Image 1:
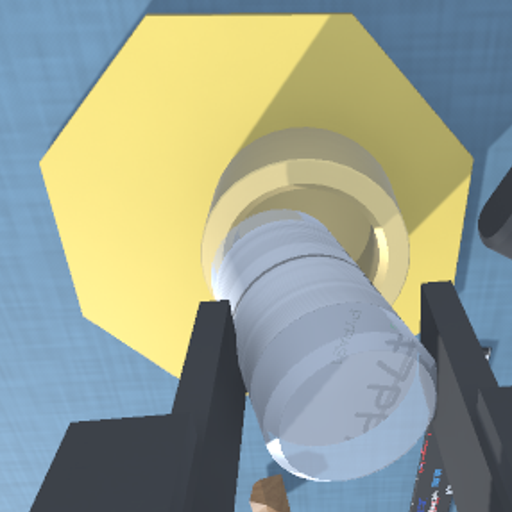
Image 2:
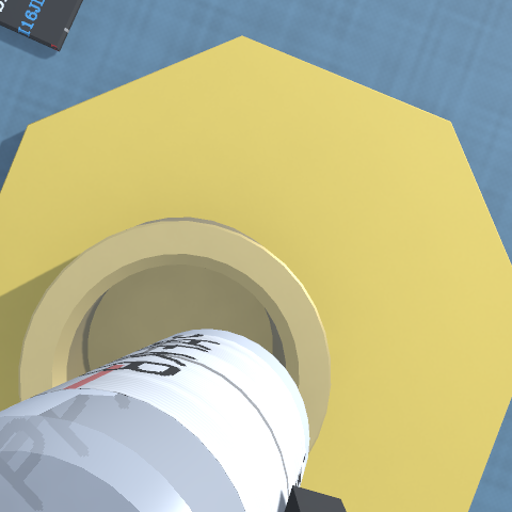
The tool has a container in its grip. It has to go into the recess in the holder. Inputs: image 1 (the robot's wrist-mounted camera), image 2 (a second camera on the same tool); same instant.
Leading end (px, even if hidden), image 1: (275, 269)
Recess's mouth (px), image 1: (306, 263)
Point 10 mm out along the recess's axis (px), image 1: (306, 283)
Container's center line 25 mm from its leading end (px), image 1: (304, 321)
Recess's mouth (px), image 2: (176, 377)
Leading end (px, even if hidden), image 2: (211, 428)
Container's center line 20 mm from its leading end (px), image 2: (173, 470)
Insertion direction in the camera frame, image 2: [-0.06, 0.01, 1.00]
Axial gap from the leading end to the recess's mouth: 8.7 mm
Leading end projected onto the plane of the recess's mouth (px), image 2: (210, 410)
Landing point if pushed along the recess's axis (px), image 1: (276, 252)
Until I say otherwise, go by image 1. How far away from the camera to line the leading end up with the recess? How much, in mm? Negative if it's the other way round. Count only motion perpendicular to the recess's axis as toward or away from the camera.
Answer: 2.9
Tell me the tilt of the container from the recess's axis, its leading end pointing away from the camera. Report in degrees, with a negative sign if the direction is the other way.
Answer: 2
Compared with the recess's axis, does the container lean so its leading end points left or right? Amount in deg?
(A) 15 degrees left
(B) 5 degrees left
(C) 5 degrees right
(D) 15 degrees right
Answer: A
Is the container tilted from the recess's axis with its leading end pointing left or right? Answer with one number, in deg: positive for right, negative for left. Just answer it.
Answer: -15
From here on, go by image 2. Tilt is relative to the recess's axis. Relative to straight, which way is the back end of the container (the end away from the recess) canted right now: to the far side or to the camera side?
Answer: Camera side
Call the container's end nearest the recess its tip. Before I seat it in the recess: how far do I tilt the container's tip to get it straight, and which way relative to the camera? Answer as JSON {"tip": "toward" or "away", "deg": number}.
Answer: {"tip": "toward", "deg": 4}
